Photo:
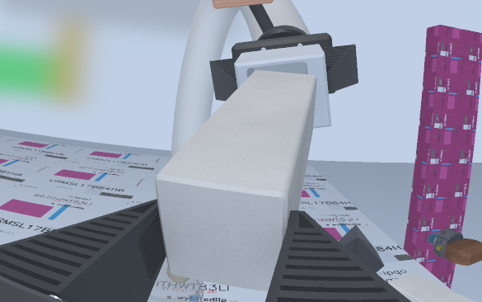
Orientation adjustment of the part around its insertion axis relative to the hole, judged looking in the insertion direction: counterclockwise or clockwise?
counterclockwise
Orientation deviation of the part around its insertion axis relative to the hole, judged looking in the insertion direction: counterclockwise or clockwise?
clockwise
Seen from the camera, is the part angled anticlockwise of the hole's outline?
No
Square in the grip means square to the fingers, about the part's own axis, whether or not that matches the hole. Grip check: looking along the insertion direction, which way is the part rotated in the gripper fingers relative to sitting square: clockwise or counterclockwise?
Clockwise
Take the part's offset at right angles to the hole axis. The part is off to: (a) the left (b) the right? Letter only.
b
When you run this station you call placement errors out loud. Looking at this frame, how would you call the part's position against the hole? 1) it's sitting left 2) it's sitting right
2
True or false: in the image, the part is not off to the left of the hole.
True
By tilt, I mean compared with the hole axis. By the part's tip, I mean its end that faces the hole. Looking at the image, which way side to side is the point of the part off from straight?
Right
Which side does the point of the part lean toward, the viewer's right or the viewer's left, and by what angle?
The viewer's right, 8°
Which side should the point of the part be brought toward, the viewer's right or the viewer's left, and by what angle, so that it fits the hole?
The viewer's left, 8°
